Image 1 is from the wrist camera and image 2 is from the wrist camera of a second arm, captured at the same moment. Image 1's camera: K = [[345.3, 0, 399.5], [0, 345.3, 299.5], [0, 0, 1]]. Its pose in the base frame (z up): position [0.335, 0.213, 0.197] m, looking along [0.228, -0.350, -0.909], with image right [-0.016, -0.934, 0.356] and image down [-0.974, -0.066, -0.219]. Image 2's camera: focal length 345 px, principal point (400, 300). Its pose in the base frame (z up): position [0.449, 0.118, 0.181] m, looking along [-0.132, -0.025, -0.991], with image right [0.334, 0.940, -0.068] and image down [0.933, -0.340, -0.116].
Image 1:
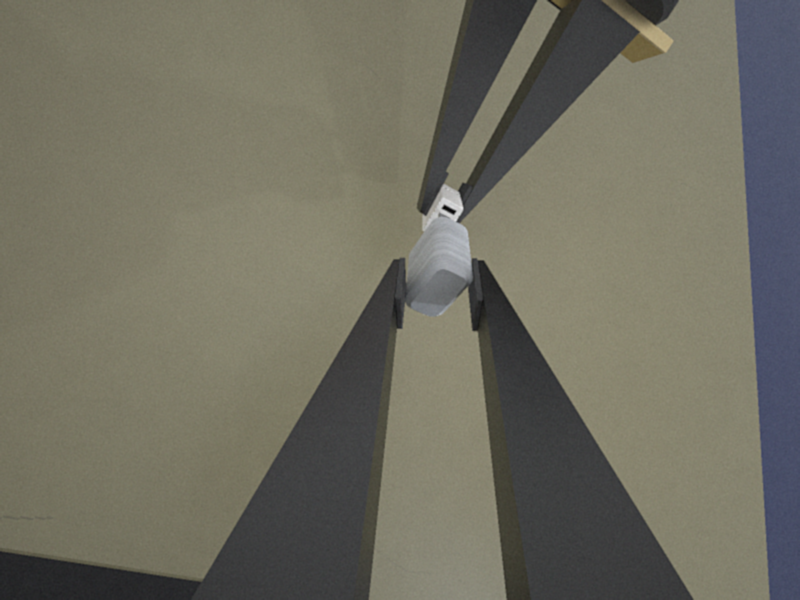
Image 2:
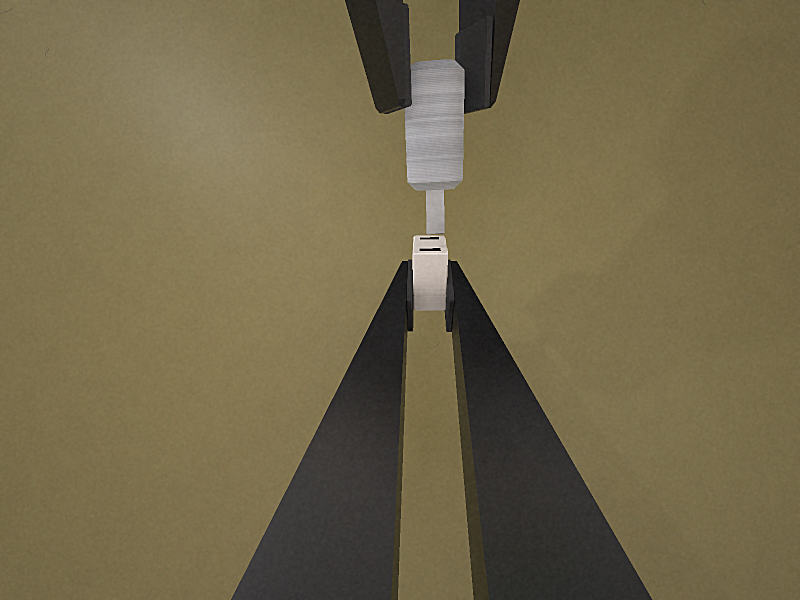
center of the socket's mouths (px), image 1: (442, 220)
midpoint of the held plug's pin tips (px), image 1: (437, 225)
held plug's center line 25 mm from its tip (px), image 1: (437, 254)
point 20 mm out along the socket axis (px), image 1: (444, 237)
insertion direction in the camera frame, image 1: [0.05, -0.60, 0.80]
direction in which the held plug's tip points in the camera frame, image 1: [0.08, -0.69, 0.72]
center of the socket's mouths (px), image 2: (429, 243)
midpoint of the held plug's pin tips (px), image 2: (435, 230)
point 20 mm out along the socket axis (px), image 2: (430, 189)
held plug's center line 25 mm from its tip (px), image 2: (434, 159)
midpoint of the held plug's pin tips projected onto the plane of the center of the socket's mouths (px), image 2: (434, 241)
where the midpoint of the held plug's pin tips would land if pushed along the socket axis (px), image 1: (436, 221)
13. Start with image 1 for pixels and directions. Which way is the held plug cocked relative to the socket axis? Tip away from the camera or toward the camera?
toward
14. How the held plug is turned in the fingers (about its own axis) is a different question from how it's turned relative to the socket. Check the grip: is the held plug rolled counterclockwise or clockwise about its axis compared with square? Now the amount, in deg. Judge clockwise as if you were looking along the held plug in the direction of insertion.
clockwise, 30°
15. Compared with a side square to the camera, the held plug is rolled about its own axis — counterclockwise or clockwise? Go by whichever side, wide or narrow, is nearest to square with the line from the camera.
clockwise
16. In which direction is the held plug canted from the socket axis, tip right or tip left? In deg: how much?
right, 3°
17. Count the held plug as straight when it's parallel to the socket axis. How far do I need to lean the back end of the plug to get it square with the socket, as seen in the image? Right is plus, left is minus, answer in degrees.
3°
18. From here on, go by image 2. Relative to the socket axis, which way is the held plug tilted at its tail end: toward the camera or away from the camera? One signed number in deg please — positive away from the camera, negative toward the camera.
+7
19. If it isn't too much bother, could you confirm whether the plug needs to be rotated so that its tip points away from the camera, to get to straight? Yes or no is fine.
Yes
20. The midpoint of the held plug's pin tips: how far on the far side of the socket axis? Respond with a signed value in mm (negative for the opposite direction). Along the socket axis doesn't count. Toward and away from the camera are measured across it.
+2
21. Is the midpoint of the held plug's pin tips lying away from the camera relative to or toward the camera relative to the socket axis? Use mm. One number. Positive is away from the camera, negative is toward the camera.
+2
